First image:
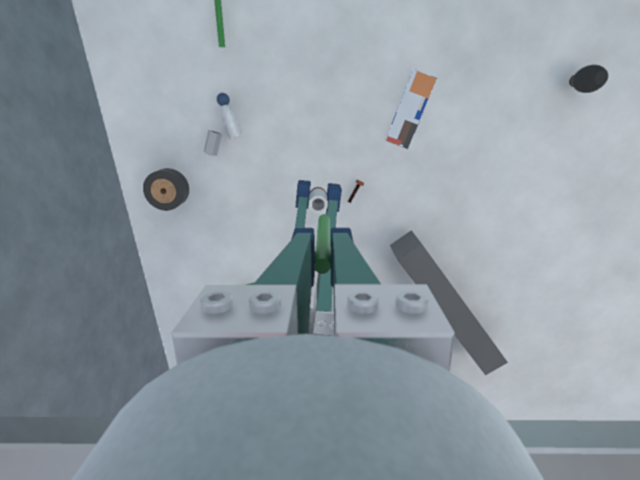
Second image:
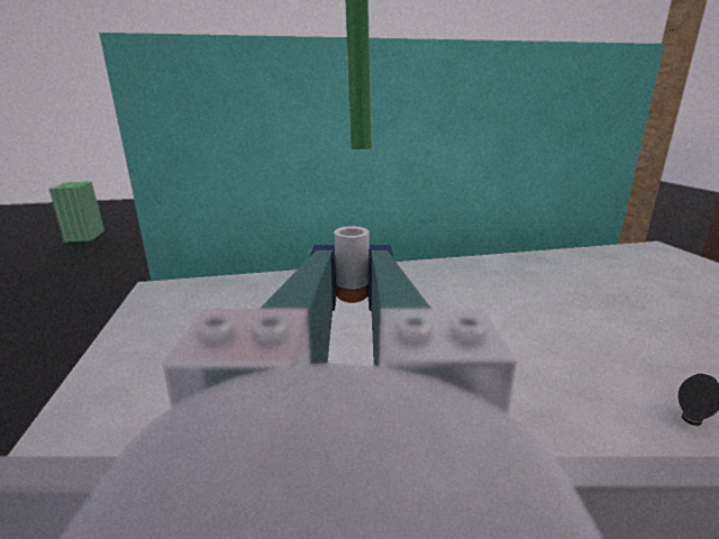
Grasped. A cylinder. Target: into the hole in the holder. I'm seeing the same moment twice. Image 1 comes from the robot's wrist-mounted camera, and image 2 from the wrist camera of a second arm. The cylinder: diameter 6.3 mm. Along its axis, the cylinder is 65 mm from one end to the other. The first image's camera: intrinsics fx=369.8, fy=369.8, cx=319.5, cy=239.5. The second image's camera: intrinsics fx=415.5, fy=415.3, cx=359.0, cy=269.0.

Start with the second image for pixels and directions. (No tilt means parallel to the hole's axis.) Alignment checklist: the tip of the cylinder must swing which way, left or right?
left
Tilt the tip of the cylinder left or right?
Left
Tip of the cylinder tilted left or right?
Right
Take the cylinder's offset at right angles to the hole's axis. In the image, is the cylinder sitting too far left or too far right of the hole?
Right
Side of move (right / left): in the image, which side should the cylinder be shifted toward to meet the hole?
Left
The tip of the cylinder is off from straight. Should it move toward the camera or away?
away
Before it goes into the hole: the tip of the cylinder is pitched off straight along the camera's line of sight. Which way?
Toward the lens
